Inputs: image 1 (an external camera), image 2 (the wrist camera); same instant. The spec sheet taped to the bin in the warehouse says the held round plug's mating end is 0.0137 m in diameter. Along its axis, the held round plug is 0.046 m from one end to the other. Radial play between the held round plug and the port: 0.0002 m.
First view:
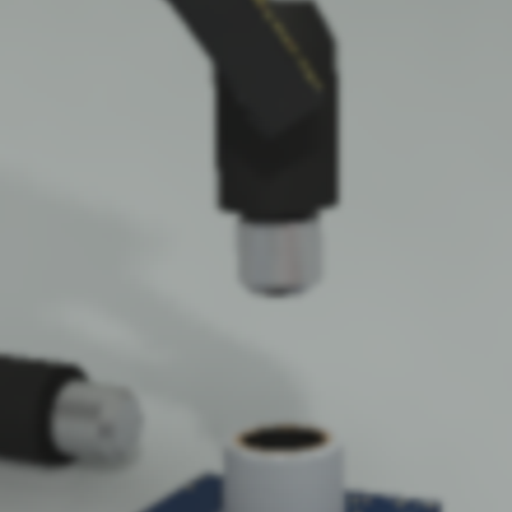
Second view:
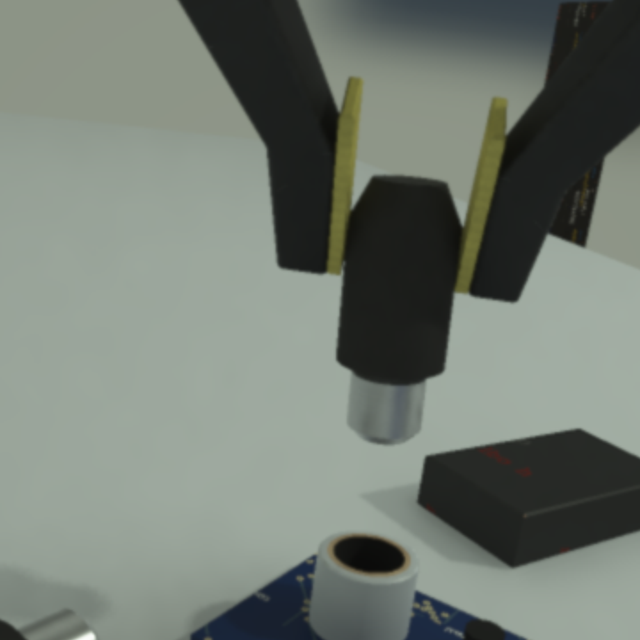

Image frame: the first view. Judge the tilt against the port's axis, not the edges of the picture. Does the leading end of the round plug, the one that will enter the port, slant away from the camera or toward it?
toward
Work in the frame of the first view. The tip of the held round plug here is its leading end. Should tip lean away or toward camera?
away
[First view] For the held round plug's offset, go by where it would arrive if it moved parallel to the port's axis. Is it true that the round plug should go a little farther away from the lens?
No
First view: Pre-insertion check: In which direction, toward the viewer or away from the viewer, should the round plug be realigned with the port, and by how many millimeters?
Toward the viewer, 1.0 mm
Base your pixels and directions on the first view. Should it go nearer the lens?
Yes
